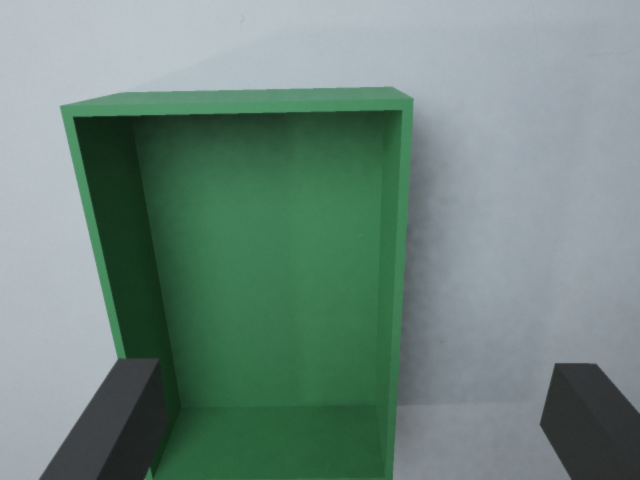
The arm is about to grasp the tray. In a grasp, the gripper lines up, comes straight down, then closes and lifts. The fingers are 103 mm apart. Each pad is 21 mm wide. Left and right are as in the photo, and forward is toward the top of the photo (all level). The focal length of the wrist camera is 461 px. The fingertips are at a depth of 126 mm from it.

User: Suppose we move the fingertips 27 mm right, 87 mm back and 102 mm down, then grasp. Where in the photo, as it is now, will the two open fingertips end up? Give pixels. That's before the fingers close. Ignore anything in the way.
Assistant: (293, 387) and (481, 389)

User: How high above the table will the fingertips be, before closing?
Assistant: 32 mm

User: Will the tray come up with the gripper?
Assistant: Yes.

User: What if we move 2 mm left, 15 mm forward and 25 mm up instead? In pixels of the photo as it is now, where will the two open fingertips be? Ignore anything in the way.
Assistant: (110, 409) and (596, 414)

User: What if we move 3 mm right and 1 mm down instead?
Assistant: (180, 383) and (554, 387)

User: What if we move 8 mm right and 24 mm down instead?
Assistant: (213, 336) and (534, 340)
